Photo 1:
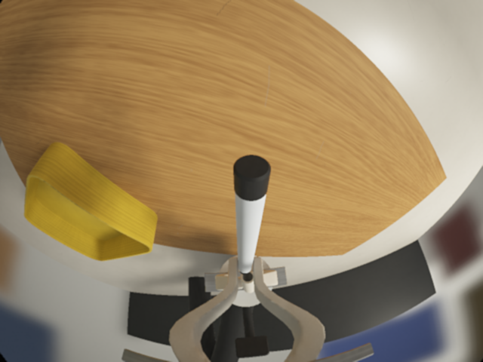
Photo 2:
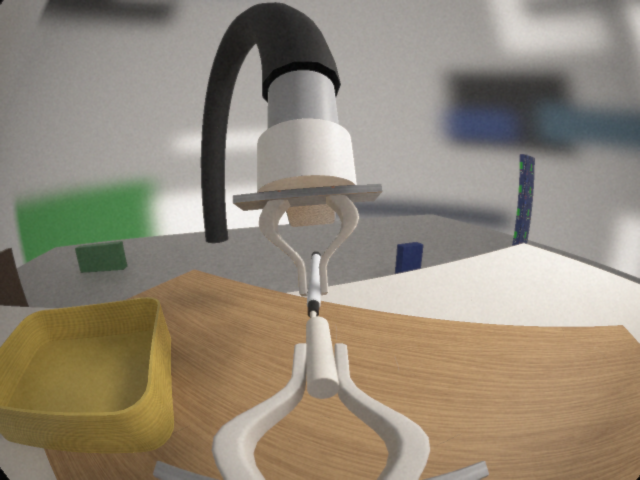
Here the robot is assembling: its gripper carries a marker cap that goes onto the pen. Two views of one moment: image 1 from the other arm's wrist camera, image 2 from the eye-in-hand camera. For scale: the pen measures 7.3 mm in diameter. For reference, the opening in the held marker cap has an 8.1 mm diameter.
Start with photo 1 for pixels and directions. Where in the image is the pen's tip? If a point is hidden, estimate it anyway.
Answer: (244, 272)
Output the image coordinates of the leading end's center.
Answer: (247, 276)
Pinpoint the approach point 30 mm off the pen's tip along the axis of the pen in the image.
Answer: (243, 279)
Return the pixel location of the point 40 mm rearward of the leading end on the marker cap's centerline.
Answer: (249, 286)
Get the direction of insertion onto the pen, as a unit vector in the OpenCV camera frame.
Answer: [0.01, -0.66, -0.75]
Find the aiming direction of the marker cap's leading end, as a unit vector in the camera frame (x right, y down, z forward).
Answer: [-0.05, -0.70, -0.71]
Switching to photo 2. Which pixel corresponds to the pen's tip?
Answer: (312, 320)
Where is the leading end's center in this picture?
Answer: (317, 325)
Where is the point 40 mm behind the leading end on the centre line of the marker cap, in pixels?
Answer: (322, 380)
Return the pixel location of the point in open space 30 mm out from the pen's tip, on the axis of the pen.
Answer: (310, 357)
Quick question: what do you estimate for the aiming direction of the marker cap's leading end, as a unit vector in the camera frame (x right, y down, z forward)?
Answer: [-0.07, -0.19, 0.98]
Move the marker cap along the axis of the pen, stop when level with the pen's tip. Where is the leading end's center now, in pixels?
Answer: (317, 317)
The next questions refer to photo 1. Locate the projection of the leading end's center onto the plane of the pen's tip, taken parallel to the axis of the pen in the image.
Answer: (248, 274)
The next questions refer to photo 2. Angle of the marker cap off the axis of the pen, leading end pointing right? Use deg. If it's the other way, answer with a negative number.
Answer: -3
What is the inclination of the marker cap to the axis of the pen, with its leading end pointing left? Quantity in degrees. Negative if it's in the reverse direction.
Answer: 3
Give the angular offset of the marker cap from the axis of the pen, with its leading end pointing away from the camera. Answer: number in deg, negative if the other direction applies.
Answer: 4
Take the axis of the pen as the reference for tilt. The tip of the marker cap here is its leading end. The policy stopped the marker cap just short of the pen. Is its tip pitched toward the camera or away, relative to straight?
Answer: Its tip is pitched away from the camera.
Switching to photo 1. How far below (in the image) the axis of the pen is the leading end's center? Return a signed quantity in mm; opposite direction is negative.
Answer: 1.7
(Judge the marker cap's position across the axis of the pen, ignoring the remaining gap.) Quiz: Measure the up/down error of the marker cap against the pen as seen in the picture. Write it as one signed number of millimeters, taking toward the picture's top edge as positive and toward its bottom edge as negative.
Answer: -1.7 mm
